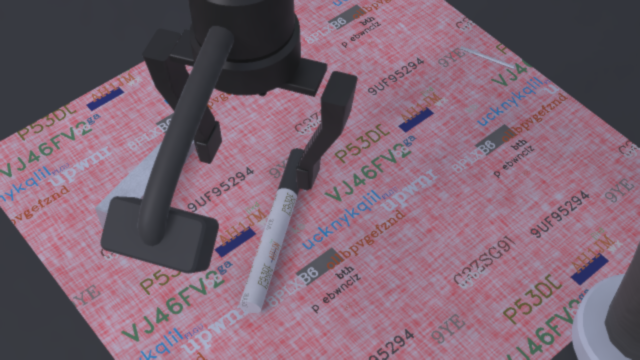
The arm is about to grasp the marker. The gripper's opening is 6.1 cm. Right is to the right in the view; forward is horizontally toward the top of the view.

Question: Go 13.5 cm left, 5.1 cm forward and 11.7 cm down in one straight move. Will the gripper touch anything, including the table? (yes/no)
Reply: yes
